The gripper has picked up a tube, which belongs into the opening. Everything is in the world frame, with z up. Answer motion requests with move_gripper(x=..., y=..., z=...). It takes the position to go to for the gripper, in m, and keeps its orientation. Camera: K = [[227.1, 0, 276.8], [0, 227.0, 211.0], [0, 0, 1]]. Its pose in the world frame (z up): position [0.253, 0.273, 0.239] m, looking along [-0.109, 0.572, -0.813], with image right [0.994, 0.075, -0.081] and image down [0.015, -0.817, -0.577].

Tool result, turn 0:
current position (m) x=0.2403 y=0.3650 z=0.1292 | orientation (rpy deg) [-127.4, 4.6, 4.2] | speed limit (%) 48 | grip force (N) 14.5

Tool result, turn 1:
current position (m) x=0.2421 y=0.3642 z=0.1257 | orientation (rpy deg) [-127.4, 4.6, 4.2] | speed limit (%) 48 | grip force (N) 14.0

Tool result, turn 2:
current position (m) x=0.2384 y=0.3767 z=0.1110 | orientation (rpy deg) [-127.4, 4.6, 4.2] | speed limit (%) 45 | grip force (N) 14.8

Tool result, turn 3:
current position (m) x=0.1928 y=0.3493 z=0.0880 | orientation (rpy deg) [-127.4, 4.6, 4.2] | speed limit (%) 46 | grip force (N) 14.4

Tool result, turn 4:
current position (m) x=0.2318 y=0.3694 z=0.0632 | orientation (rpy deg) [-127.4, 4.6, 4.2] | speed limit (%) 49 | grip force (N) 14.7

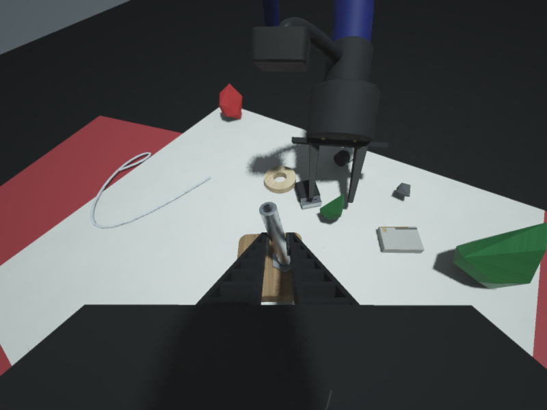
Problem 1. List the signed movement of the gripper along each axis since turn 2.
x=-0.0066 y=-0.0073 z=-0.0478
